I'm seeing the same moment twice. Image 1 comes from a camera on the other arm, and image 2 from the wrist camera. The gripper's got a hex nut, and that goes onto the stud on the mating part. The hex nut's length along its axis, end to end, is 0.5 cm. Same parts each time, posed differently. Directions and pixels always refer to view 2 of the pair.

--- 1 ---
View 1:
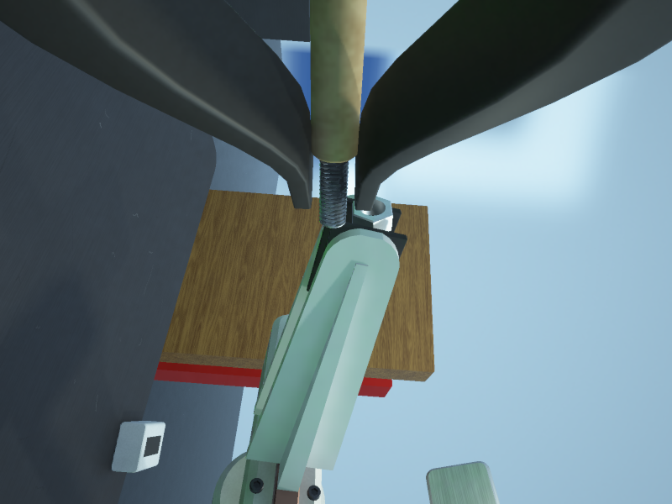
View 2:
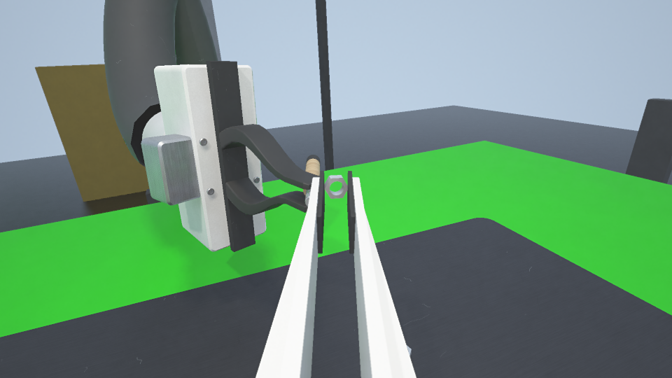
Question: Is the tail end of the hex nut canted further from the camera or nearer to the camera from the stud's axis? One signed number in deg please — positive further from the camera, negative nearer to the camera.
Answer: -2
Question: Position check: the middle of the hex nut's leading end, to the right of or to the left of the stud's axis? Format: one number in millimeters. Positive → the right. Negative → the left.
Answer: 11.7
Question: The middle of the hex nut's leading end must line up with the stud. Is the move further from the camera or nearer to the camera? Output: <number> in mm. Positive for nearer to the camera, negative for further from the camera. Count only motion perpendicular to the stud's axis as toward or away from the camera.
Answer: -9.5
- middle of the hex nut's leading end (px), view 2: [335, 185]

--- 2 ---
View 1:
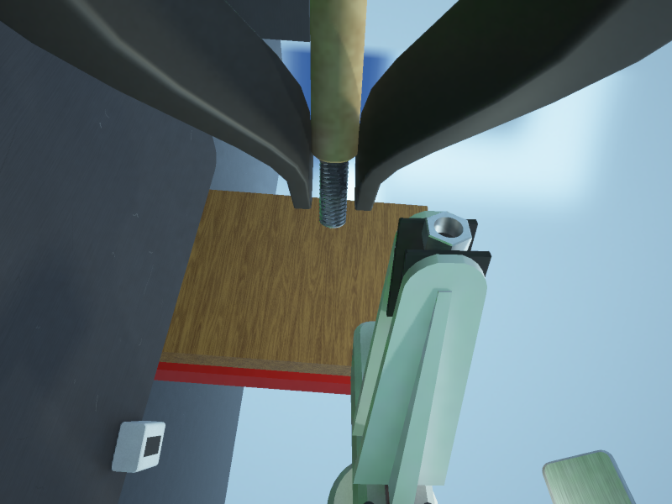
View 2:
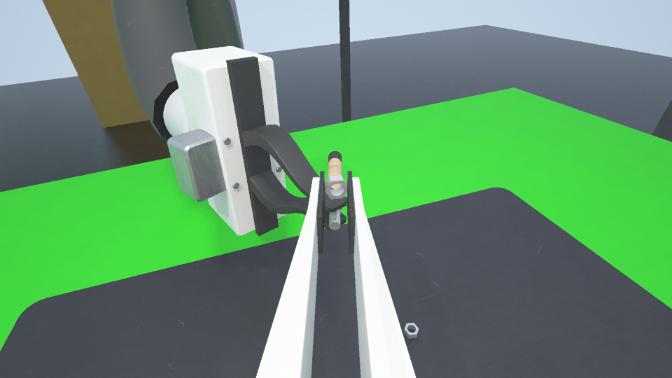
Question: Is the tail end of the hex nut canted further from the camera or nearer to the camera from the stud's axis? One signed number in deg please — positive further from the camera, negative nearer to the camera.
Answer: 1
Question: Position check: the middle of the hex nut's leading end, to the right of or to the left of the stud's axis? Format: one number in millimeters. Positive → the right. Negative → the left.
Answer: 0.1
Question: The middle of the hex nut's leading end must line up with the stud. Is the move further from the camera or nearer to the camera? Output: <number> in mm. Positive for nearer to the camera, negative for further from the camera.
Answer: -25.8
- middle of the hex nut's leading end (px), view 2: [335, 183]

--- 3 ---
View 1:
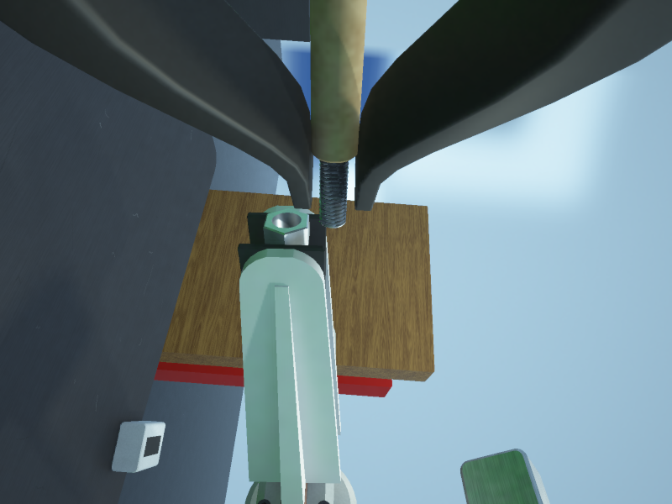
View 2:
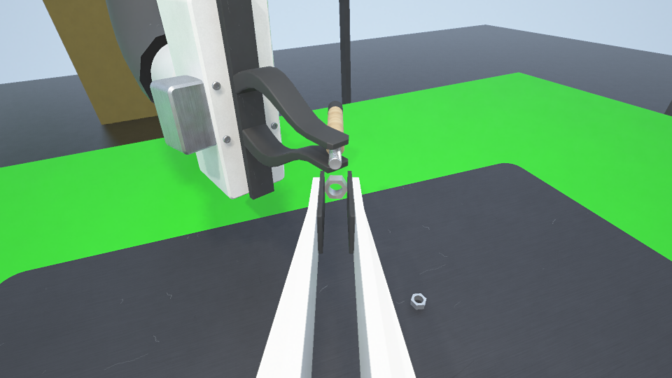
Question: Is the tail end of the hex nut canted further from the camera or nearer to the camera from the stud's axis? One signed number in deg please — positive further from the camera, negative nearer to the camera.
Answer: -1
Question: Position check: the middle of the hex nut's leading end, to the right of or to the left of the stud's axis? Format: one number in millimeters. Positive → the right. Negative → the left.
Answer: 0.5
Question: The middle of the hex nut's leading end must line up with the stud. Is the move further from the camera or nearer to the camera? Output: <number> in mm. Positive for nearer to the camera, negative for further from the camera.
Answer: 10.2
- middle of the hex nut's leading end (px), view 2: [336, 184]

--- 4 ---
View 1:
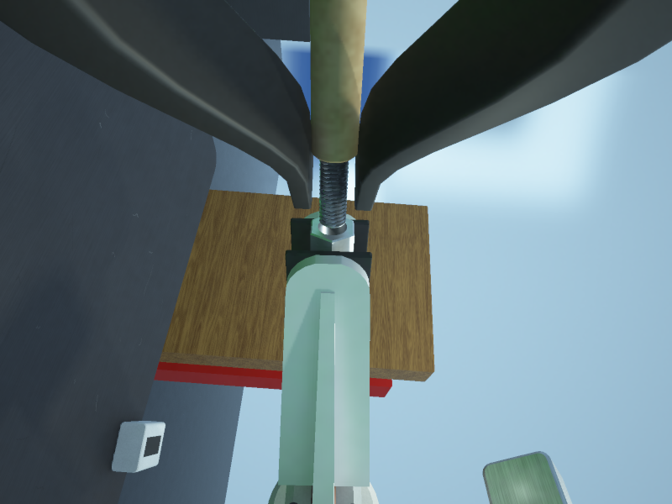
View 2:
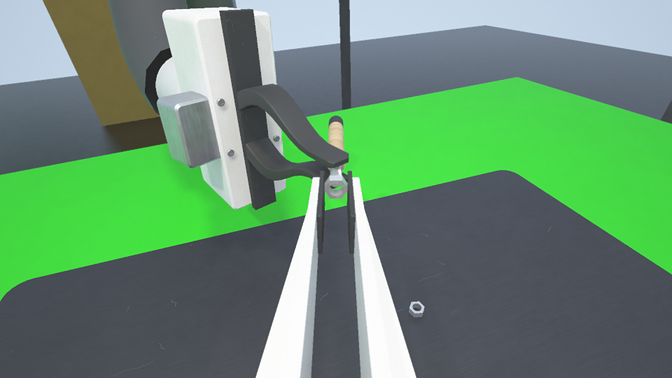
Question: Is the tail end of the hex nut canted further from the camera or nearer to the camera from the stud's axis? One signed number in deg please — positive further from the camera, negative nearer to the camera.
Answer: 0
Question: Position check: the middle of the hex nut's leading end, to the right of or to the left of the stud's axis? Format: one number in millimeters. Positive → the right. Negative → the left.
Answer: 0.0
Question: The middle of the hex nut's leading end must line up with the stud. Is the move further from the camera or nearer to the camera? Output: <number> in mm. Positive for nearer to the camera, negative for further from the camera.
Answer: 0.0
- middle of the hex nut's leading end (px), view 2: [335, 183]
